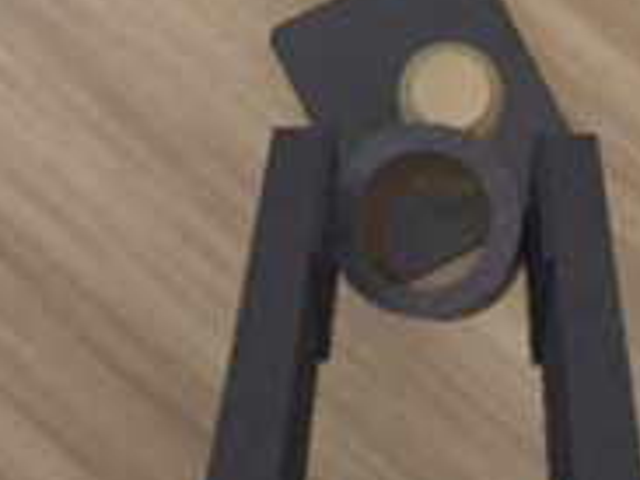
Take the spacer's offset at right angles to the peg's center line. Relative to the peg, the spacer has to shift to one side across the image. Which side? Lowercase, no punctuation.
right

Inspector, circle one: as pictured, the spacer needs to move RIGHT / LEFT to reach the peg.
Right

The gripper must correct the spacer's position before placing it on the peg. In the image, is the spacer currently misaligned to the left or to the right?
To the left

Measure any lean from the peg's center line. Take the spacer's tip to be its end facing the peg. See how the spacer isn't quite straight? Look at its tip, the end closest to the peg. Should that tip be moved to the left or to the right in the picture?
Left

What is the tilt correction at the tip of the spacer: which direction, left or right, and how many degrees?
Left, 8°

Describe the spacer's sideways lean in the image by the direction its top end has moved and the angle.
Left, 8°

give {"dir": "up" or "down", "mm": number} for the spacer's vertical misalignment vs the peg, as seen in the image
{"dir": "down", "mm": 21}

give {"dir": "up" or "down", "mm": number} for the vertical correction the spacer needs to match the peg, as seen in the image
{"dir": "up", "mm": 21}
